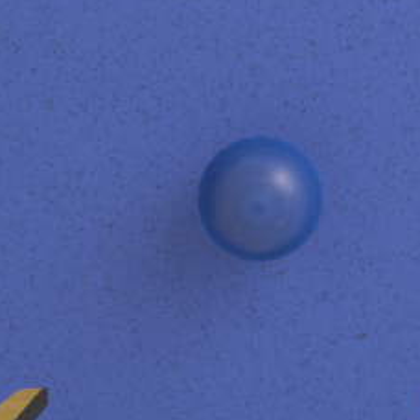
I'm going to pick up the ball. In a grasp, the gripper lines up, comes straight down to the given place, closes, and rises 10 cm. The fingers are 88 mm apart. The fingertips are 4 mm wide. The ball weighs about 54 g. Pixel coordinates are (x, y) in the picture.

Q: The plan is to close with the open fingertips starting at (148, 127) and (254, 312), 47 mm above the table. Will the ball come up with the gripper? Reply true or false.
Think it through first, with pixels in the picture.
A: Way in: clear.
Between the pads: nothing. They close 2 mm to the side of it.
Answer: false
